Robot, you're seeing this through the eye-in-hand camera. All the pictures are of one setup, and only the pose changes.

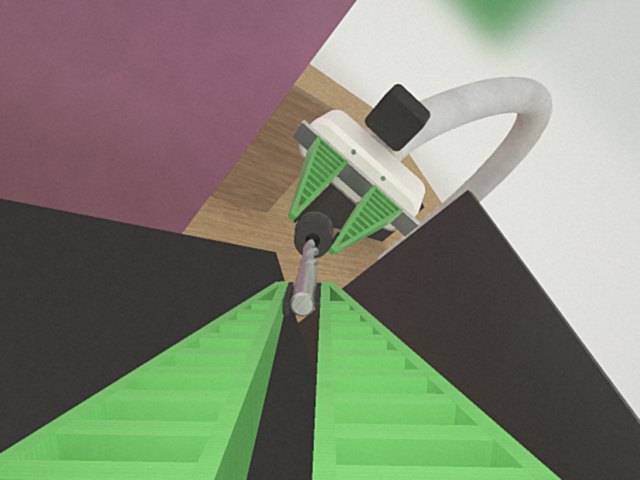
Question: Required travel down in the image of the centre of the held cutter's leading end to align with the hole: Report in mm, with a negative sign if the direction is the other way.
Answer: 0

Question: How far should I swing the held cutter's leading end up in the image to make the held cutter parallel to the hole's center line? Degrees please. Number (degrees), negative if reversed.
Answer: 0

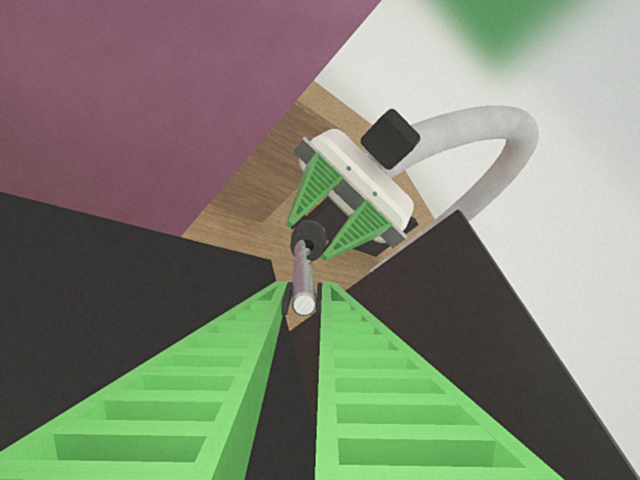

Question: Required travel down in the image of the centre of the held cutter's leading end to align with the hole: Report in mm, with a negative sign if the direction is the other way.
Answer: 7

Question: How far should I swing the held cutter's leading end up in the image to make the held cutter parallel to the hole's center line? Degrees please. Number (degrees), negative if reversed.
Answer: -2

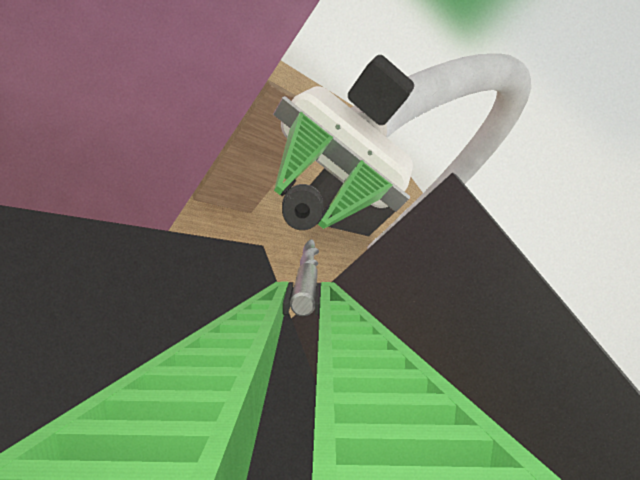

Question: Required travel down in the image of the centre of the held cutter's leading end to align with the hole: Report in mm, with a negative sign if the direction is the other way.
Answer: -19

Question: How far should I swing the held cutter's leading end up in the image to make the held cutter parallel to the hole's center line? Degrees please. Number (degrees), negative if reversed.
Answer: 0

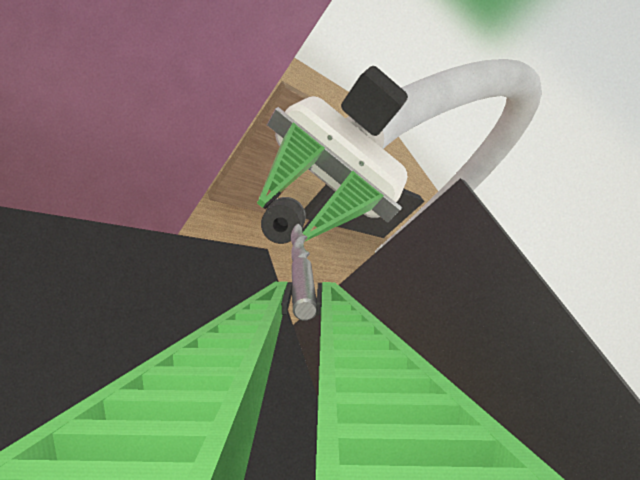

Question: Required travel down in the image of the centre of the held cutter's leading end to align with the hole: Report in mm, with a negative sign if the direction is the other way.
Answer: -2

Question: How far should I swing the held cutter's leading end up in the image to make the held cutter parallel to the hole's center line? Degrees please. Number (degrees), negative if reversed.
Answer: -8

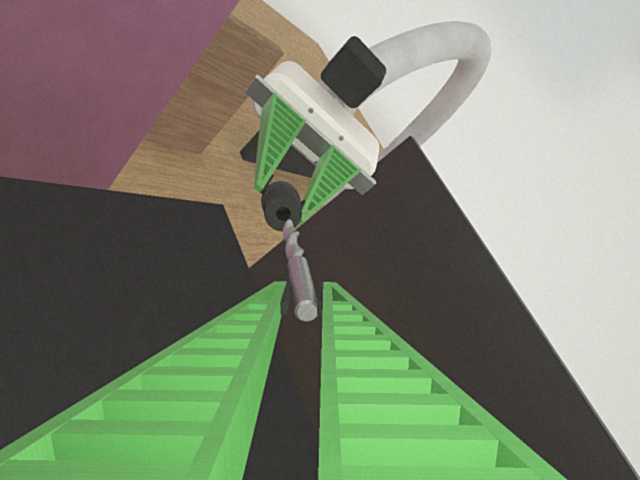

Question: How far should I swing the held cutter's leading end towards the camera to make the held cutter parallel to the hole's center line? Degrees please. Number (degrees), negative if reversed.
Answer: 0

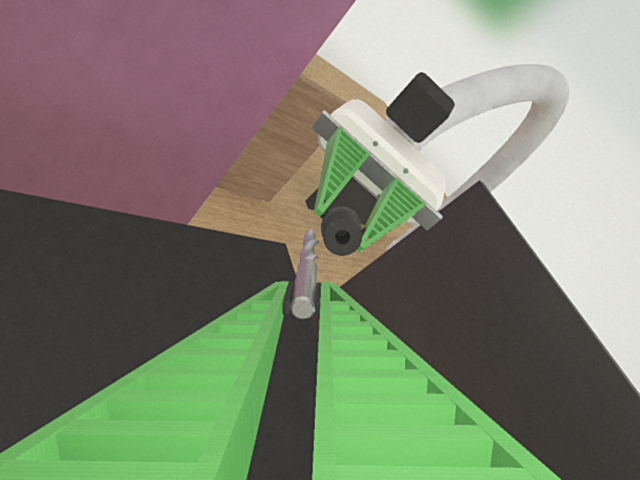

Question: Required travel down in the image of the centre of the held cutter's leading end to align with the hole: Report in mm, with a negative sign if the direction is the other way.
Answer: 3

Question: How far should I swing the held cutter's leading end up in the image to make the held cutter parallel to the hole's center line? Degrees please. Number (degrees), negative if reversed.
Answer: -3

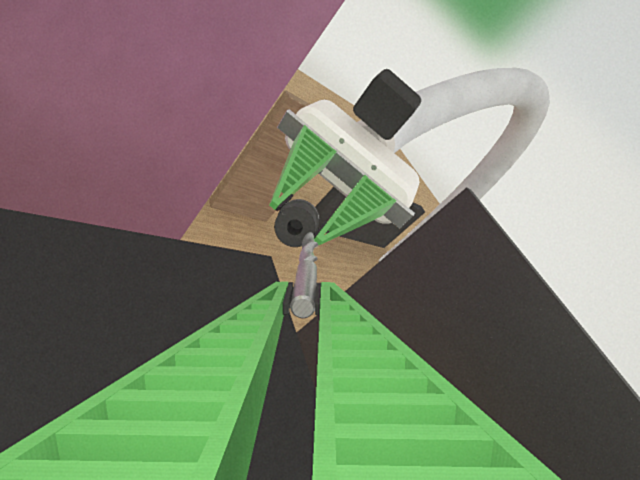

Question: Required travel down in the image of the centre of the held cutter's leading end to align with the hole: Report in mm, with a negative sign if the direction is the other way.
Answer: -6

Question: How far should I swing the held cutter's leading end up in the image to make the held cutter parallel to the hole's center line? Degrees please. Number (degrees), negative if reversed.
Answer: -5

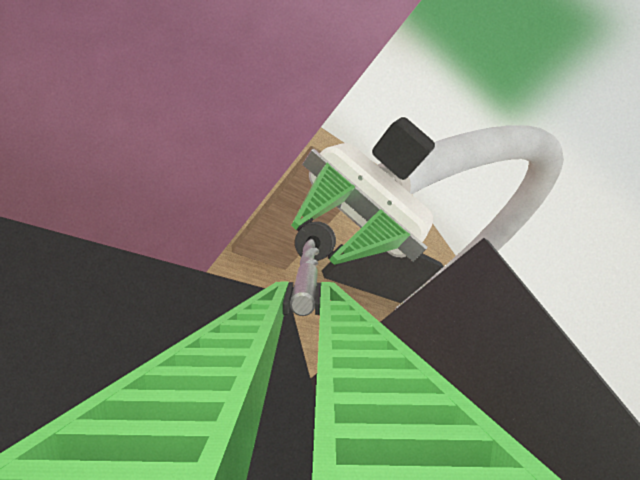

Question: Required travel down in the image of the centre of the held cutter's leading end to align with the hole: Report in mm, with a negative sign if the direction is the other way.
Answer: -1

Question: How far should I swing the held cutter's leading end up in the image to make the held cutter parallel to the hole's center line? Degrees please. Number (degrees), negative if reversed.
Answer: -10
